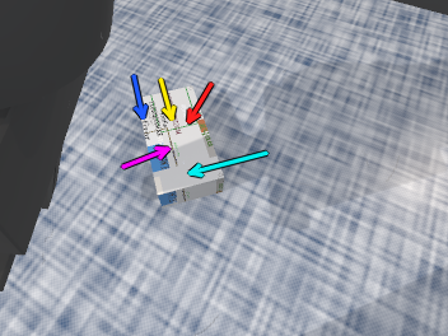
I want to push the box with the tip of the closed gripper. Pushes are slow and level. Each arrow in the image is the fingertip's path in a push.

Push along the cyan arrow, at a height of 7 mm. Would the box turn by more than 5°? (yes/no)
yes
